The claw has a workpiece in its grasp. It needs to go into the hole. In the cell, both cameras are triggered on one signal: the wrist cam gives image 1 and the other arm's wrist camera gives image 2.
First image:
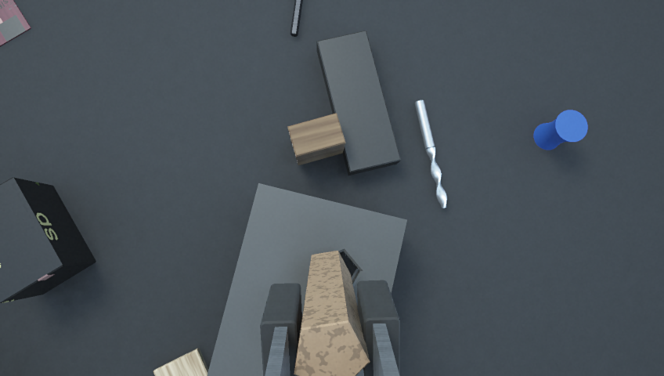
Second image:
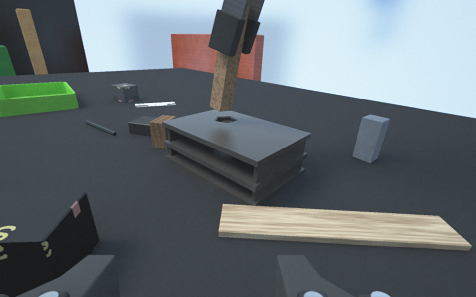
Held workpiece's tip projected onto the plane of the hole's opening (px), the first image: (327, 268)
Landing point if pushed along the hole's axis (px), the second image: (220, 120)
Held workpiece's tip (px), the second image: (220, 107)
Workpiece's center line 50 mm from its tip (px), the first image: (328, 307)

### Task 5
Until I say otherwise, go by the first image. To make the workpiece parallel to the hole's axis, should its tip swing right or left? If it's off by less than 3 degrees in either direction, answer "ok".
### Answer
ok
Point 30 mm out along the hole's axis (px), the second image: (226, 87)

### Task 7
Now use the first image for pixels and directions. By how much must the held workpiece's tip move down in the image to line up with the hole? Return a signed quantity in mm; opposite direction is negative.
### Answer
2
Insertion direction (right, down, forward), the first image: [-0.03, 0.13, 0.99]
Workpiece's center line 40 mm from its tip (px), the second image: (227, 62)
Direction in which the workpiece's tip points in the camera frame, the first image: [-0.01, -0.05, 1.00]

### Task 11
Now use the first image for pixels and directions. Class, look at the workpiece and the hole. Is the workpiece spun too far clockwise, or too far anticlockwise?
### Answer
clockwise

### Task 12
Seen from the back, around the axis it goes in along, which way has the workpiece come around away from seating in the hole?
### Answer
Clockwise
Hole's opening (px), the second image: (225, 119)
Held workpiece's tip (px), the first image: (327, 270)
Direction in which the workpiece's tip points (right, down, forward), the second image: [-0.18, 0.85, 0.49]
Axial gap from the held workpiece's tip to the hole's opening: 12 mm

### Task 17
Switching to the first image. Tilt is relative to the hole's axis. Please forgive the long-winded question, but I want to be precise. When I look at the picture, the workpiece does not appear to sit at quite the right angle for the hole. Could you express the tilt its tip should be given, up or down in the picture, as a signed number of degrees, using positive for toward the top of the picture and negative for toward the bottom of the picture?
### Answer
-10°

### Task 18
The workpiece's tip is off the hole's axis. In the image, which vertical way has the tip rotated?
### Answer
Up
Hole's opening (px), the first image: (338, 273)

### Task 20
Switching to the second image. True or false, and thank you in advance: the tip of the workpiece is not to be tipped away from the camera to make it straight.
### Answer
True

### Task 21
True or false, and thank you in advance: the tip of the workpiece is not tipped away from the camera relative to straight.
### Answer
False

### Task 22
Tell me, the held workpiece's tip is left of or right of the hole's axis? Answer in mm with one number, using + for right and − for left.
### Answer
-5

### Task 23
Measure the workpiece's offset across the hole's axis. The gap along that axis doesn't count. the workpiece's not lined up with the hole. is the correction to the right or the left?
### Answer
to the right
